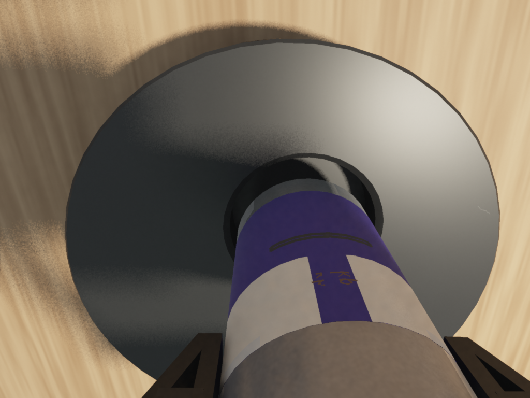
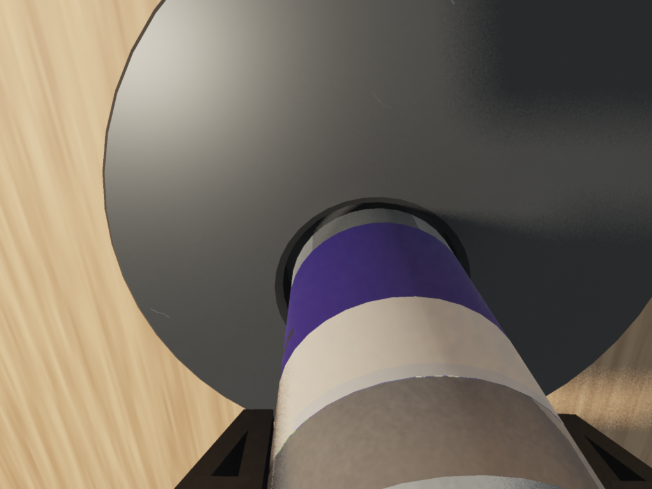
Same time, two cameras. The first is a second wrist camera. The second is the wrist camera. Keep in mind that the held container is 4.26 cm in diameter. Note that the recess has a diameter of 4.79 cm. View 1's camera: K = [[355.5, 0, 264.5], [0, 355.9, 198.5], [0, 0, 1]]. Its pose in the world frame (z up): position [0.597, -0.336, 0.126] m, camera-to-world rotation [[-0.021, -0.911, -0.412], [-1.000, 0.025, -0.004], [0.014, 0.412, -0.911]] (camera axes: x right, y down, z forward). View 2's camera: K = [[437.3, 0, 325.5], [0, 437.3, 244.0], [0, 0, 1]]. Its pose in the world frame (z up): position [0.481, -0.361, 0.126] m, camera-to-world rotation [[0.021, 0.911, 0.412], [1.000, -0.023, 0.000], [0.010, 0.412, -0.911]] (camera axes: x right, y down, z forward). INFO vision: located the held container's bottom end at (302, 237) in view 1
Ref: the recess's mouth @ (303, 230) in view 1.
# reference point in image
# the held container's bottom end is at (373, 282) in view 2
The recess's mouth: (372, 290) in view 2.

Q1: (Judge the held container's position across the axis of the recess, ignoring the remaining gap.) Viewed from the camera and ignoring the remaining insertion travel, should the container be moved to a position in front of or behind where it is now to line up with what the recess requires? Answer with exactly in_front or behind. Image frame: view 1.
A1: in_front

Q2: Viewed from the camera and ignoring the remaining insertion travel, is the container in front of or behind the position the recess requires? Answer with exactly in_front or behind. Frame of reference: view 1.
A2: behind

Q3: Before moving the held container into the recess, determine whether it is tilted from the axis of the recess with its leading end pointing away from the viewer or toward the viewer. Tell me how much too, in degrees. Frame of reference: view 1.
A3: 0.0 degrees

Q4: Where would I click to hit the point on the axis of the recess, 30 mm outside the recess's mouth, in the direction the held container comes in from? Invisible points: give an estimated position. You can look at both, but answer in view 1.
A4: (316, 289)

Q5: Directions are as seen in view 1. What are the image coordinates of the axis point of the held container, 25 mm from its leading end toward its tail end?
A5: (313, 285)

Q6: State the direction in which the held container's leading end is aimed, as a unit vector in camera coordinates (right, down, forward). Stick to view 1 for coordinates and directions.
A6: [-0.01, -0.41, 0.91]

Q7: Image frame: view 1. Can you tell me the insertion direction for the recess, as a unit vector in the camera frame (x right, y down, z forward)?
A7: [-0.01, -0.41, 0.91]

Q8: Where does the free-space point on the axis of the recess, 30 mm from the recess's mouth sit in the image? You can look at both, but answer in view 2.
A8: (388, 365)

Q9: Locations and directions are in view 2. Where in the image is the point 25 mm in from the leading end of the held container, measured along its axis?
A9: (386, 340)

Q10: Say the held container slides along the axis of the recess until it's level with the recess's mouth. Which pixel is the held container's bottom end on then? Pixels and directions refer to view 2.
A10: (373, 281)

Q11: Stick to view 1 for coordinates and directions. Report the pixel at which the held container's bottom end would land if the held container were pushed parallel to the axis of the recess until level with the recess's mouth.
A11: (302, 236)

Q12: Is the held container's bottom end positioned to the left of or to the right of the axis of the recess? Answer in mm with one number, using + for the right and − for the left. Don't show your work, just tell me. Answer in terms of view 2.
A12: +0.6
